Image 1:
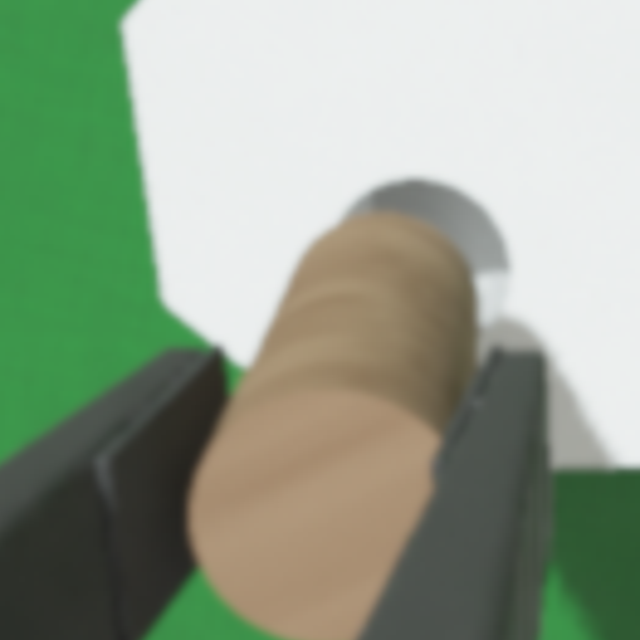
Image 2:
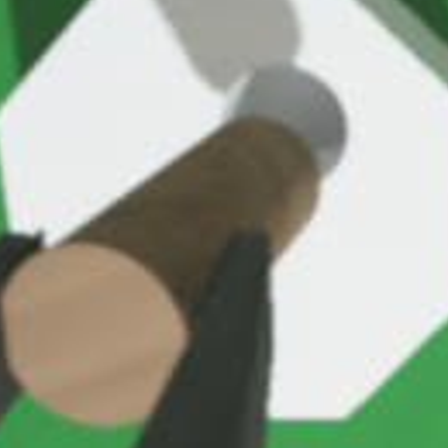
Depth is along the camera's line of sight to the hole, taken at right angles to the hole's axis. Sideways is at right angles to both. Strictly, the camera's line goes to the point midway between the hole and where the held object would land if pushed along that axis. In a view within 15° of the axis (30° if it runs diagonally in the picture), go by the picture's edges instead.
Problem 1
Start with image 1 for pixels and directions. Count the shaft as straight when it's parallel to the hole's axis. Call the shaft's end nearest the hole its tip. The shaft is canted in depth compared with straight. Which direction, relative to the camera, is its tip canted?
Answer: Away from the camera

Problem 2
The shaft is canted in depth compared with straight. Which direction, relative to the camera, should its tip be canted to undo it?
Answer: Toward the camera

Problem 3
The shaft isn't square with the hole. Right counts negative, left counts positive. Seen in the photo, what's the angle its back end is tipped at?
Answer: -5°

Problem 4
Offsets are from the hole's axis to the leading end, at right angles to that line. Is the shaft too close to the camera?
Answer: Yes.

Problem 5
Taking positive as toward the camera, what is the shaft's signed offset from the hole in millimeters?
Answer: +2.1 mm
